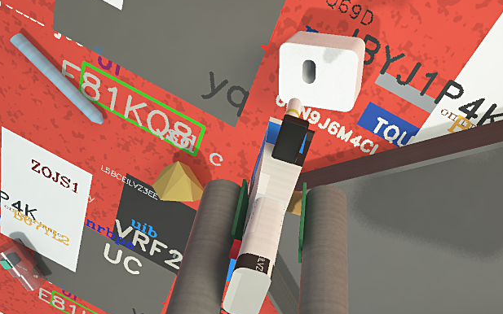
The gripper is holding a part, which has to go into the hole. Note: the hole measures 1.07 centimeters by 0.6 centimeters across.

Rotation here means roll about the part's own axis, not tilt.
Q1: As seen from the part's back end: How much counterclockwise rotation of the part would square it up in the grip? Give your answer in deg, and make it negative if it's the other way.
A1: +16
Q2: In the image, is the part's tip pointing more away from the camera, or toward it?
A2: Away
